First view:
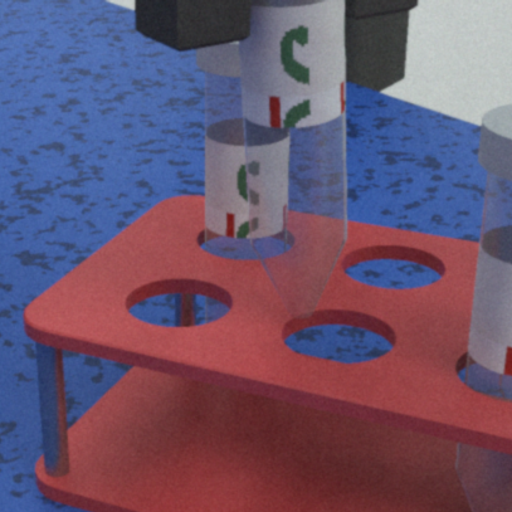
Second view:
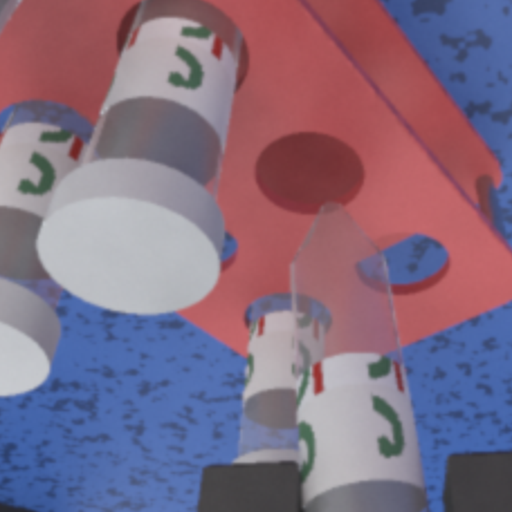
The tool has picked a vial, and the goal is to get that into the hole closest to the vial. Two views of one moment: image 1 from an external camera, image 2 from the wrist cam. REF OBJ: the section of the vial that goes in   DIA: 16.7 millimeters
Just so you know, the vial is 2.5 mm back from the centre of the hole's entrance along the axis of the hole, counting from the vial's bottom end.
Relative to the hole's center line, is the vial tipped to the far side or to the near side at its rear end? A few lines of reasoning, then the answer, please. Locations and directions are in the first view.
Tip at (300, 313)
50 mm back along its center line: (291, 40)
If it were straight, that would be at (311, 36)
The difference has a component of 4.1 px to the near side
At about 1.72 px/mm, that's 4.1 / 1.72 = 2.4 mm
Its rear end leans asin(2.4 / 50) = 3° that way, so its tip points to the far side
Answer: near side

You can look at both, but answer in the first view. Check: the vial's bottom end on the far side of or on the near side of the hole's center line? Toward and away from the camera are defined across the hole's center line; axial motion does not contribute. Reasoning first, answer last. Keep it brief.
The first view: tip at (300, 313), hole at (338, 335)
The second view: tip at (331, 209), hole at (309, 175)
Let g be the gap along the axis, d the offset away from the first view's camera, and s the offset to the right in the first view
s ≈ -6.8 mm
In the first view it looks 3.6 mm out along the axis: 0.88 g + 0.47 d + 0.01 s = 3.6
In the second view it looks 4.3 mm across the axis (right is positive): -0.51 d - 0.86 s = 4.3
Solving: g = 2.5 mm, d = 3.0 mm
Answer: far side

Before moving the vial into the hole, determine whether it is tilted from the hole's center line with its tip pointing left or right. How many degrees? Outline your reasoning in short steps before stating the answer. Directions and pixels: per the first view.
Tip at (300, 313)
50 mm back along its center line: (291, 40)
If it were straight, that would be at (311, 36)
The difference has a component of 19.5 px left
At about 6.3 px/mm, that's 19.5 / 6.3 = 3.1 mm
Its rear end leans asin(3.1 / 50) = 4° that way, so its tip points right
Answer: 4 degrees right
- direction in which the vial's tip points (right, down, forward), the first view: [0.09, 0.86, 0.51]
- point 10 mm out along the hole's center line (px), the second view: (308, 213)
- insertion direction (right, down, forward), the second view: [-0.04, -0.74, 0.67]
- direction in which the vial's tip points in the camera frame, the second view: [-0.12, -0.73, 0.67]
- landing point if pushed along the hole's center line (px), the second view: (331, 200)
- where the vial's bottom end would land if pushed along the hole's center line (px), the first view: (300, 325)

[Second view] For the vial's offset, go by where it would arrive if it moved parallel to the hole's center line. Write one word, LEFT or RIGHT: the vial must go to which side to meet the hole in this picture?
LEFT
